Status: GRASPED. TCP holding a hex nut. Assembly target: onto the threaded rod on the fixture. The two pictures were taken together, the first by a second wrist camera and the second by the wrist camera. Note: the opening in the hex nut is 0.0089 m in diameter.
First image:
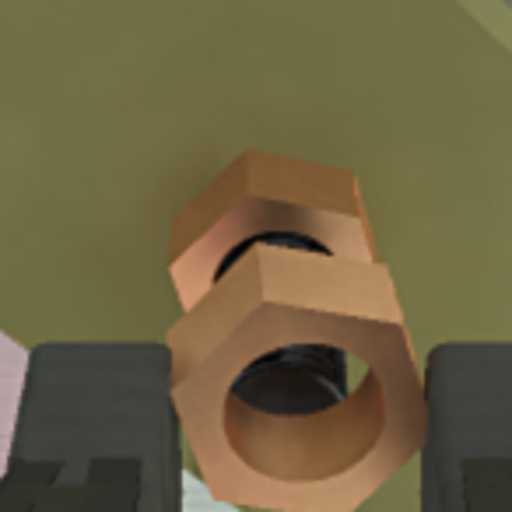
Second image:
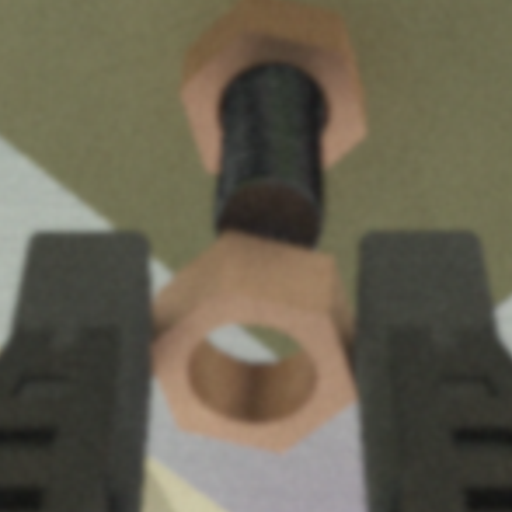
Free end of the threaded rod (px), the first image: (284, 424)
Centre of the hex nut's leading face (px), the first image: (294, 350)
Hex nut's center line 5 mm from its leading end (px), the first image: (301, 396)
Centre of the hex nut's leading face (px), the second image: (259, 312)
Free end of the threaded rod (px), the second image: (268, 226)
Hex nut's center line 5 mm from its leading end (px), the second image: (253, 358)
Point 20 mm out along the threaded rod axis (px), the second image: (260, 414)
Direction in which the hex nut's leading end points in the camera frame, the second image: [0.08, -0.61, 0.79]
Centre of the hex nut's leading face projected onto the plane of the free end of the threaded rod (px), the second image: (260, 298)
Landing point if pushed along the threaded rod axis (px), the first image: (294, 334)

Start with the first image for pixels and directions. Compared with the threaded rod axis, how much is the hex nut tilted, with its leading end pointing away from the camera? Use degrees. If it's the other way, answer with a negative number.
1

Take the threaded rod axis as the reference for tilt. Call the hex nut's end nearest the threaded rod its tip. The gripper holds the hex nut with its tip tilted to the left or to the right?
The tip is tilted to the left.

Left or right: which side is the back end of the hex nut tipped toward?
Right

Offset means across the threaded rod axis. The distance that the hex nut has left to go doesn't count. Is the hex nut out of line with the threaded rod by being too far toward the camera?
Yes

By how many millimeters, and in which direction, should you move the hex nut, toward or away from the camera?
6.2 mm away from the camera

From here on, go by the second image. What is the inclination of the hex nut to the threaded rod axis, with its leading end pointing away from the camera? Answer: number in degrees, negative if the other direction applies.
-2

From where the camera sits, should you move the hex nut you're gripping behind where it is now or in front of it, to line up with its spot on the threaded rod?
In front

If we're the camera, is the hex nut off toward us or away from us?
away from us
